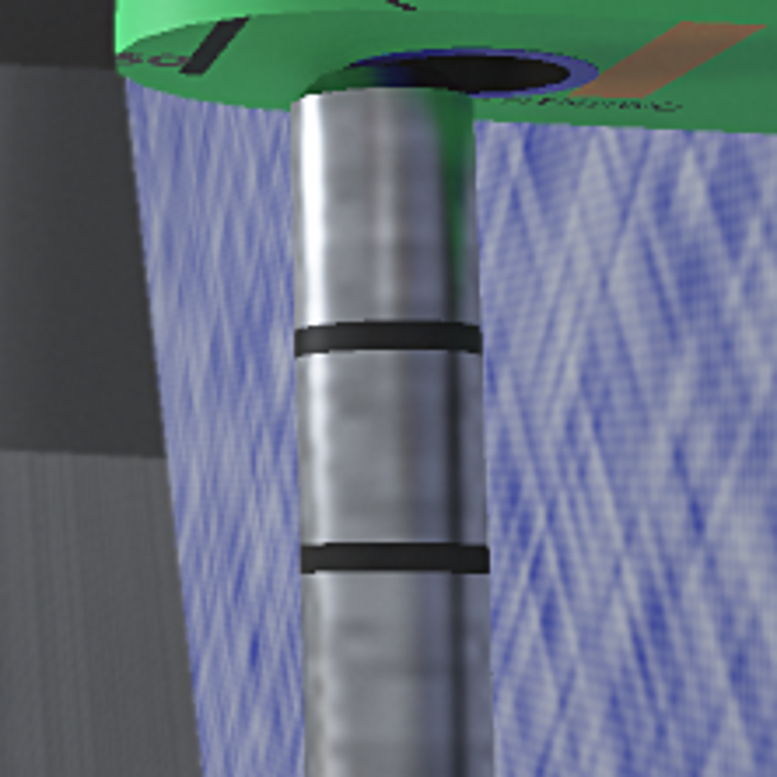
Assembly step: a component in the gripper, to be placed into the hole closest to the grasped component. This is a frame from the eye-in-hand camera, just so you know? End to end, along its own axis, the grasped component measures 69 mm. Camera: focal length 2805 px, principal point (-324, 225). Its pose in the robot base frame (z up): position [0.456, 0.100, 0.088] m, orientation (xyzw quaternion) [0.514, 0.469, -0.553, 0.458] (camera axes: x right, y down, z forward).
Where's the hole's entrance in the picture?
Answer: (468, 73)
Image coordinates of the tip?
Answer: (380, 77)
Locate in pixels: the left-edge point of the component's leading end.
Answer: (316, 80)
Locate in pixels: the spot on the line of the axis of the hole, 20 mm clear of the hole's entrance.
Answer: (461, 644)
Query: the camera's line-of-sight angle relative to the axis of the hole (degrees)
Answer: 79
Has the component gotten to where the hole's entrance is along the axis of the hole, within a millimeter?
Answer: Yes
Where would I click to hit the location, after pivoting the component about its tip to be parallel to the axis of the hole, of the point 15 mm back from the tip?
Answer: (373, 501)
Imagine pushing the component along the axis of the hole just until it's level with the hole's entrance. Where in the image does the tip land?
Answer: (380, 71)
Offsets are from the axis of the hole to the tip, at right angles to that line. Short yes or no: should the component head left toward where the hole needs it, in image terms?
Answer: No
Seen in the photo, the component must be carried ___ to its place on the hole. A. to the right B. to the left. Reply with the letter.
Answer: A
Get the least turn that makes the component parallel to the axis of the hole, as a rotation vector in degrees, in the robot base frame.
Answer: [0, -2, 0]
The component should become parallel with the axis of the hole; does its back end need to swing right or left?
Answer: Left
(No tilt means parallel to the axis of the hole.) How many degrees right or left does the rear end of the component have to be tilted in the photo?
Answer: 2° left.
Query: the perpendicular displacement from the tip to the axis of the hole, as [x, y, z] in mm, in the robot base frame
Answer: [0.0, 0.3, -3.0]
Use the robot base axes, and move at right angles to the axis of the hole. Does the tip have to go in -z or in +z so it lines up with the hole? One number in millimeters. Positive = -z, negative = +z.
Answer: 3.0
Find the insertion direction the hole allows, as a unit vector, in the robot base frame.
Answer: [-1.00, 0.00, 0.00]
